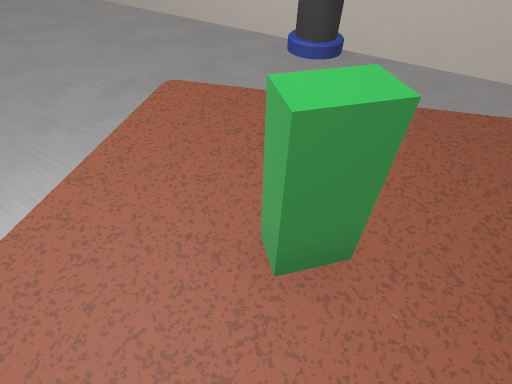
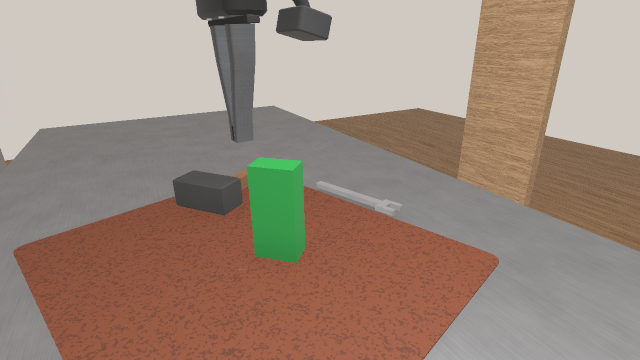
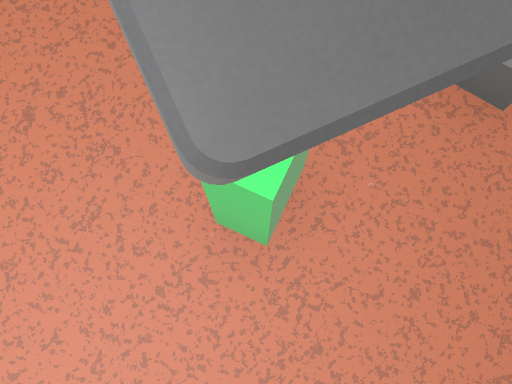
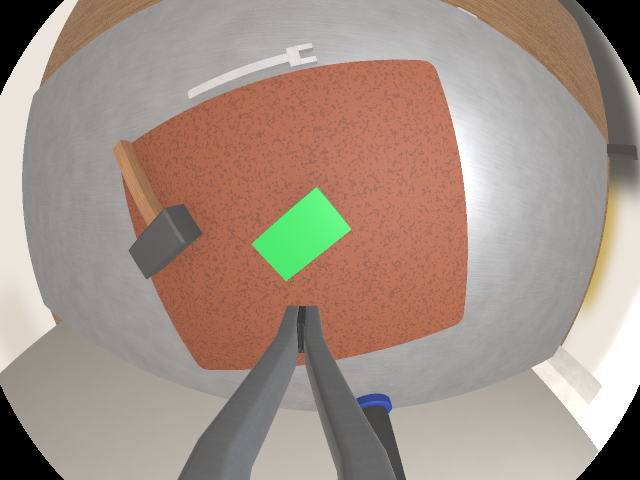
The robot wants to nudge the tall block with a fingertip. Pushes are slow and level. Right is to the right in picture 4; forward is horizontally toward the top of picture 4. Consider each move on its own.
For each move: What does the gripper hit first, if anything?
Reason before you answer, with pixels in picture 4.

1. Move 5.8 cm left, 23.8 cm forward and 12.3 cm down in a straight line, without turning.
Path of the gripper's tip: (303, 320) to (258, 45)
Height above the table: 15.3 cm to 3.0 cm
Nothing is in the way.
Answer: Nothing

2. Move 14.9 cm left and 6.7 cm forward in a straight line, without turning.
Path of the gripper's tip: (303, 320) to (93, 209)
Height above the table: 15.3 cm to 15.3 cm
Nothing is in the way.
Answer: Nothing
